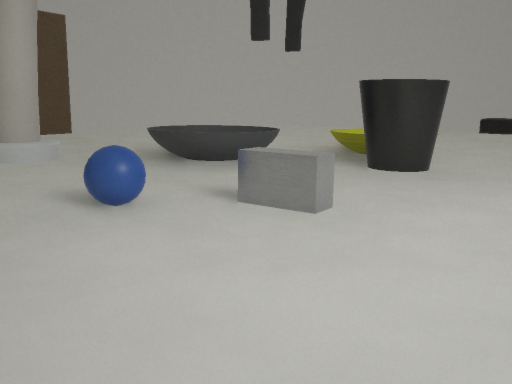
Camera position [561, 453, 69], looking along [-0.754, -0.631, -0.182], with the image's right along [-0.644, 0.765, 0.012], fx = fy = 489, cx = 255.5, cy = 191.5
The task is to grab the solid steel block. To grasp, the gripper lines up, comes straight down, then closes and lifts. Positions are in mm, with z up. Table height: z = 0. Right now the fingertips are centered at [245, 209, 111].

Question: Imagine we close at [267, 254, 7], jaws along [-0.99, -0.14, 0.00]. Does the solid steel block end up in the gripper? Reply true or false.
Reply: false
